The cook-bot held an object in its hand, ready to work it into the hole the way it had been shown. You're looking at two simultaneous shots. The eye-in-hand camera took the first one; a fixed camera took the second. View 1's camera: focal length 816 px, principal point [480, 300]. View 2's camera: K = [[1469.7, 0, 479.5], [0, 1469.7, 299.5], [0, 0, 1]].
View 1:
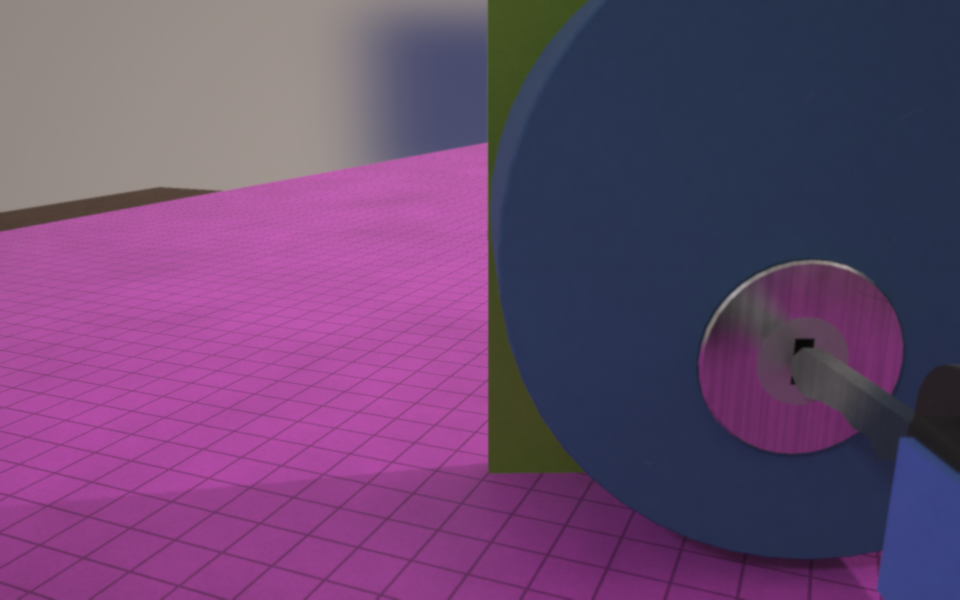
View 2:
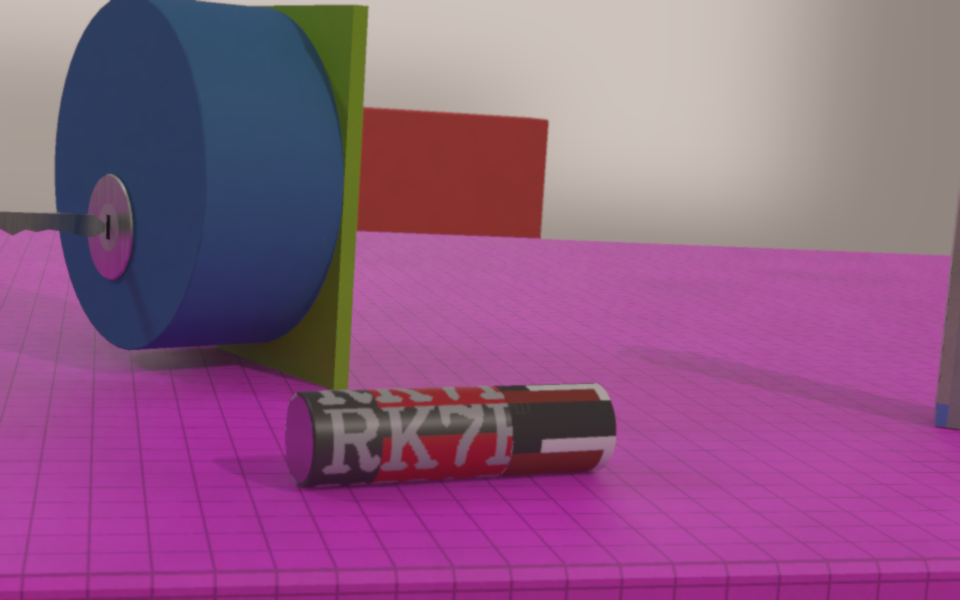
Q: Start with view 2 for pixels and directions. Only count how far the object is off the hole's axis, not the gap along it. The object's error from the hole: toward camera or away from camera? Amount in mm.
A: Away from camera, 1 mm.
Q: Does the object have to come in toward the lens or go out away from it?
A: in
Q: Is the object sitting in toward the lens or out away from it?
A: out
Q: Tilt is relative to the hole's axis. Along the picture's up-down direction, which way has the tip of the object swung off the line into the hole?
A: Downward
